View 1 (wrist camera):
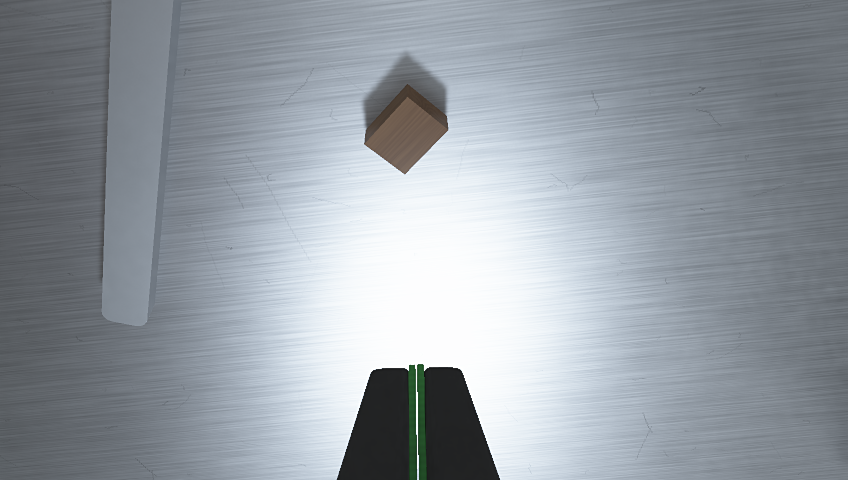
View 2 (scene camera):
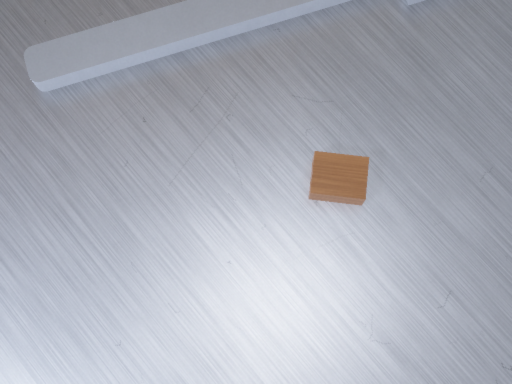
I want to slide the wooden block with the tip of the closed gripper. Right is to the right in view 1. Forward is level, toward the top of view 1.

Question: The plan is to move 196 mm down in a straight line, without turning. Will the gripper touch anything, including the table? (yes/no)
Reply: no
